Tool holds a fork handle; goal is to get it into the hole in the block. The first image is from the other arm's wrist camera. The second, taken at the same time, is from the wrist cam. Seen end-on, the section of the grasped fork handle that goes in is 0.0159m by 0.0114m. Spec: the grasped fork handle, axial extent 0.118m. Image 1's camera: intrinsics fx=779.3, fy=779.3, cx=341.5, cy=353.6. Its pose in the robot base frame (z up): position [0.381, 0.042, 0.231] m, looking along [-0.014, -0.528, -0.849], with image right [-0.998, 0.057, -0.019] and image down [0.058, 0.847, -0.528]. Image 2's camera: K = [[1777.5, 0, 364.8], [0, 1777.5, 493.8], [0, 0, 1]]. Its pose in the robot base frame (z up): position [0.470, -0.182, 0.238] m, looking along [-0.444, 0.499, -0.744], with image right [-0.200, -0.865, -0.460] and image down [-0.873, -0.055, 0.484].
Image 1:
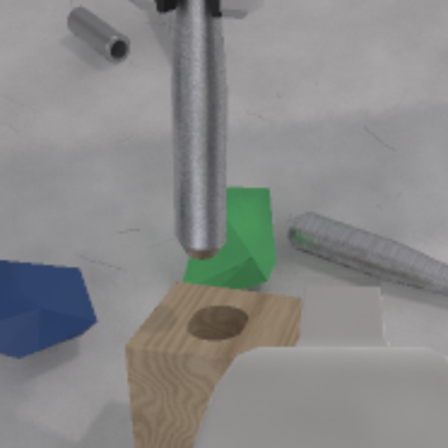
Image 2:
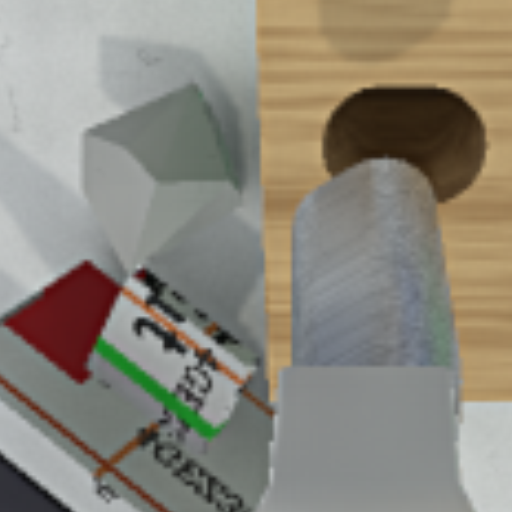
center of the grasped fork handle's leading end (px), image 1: [200, 252]
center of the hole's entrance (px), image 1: [217, 322]
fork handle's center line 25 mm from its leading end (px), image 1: [199, 152]
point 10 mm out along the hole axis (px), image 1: [217, 289]
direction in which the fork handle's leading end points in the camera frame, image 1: [-0.08, 0.87, 0.49]
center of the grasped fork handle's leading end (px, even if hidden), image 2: [362, 203]
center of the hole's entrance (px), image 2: [404, 146]
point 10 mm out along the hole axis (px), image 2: [405, 180]
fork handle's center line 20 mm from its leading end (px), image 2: [369, 288]
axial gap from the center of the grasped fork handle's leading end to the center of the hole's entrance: 22.3 mm
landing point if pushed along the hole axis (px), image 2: [363, 126]
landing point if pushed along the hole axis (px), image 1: [202, 329]
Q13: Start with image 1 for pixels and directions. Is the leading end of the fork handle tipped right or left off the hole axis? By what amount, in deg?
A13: 1° left
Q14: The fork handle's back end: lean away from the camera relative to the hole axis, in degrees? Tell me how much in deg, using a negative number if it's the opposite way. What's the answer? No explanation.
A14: 1
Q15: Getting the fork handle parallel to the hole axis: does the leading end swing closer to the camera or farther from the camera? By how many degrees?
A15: 1° farther
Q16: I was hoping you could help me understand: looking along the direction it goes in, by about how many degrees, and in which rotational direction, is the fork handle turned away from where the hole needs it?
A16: 31° counterclockwise
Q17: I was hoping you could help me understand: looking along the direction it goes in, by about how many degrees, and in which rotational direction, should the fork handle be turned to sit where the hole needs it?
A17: 31° clockwise
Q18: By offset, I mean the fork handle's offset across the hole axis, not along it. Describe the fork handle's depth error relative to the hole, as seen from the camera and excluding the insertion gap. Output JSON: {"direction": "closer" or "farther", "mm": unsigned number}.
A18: {"direction": "closer", "mm": 3.9}
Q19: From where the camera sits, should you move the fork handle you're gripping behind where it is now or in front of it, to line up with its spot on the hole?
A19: Behind
